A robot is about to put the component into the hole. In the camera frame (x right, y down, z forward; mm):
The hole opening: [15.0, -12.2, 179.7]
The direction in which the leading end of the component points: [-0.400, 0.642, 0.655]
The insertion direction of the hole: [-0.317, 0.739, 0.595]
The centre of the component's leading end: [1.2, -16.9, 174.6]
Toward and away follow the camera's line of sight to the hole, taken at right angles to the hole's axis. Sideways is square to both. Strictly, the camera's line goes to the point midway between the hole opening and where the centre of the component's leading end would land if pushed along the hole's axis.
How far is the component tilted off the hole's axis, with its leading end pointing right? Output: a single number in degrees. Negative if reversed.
-7
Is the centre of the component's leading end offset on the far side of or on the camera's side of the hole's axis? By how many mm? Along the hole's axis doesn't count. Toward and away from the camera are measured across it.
camera's side, 5 mm
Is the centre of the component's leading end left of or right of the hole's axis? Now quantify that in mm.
left, 15 mm
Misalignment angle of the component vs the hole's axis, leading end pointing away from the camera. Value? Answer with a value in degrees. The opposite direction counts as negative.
+5
